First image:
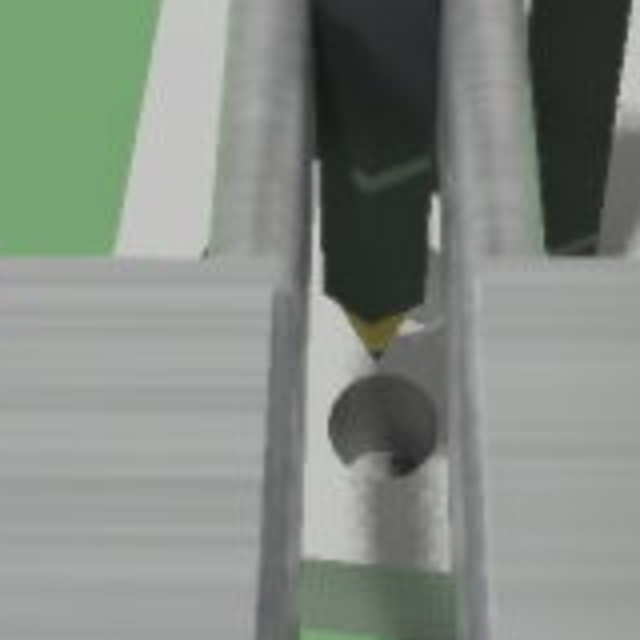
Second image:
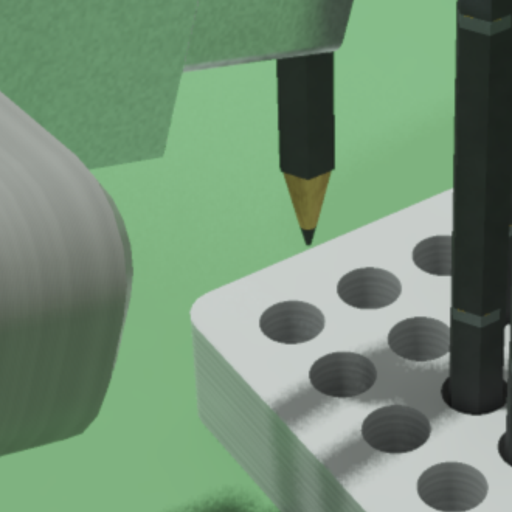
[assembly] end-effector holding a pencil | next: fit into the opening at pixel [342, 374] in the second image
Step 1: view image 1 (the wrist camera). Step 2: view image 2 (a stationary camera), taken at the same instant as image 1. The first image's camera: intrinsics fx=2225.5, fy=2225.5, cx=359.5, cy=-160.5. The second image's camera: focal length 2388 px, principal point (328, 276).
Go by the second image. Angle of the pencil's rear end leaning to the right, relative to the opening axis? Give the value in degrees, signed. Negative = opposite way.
0
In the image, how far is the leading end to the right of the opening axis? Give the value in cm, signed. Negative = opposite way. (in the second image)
-0.5
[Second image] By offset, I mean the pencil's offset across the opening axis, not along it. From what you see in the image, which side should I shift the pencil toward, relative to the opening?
The right
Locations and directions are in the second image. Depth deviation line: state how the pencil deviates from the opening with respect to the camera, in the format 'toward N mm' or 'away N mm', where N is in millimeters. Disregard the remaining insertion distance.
toward 4 mm
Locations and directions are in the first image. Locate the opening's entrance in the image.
(383, 425)
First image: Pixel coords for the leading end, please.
(376, 355)
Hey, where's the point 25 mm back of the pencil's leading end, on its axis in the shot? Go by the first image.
(376, 230)
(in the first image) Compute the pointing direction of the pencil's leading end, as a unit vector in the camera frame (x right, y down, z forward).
[0.01, 0.60, 0.80]
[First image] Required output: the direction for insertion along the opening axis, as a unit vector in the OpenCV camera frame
[0.02, 0.60, 0.80]
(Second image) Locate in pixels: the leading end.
(308, 243)
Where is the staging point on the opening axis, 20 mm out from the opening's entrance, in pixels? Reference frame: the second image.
(341, 286)
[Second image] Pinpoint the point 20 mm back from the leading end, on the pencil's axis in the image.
(306, 146)
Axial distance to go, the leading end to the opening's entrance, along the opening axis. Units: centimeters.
3.2 cm
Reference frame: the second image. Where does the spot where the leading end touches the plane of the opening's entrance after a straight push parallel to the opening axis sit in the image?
(312, 389)
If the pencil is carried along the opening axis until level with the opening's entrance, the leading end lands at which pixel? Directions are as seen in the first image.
(380, 484)
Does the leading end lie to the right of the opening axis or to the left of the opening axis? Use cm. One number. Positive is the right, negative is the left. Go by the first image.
0.0
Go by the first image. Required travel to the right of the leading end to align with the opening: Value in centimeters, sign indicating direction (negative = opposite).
0.0
